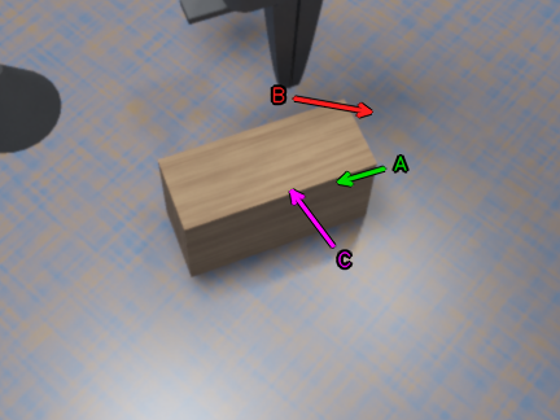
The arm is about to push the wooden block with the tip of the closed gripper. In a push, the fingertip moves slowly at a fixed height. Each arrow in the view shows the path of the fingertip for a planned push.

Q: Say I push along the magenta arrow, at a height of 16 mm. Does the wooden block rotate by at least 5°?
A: Yes
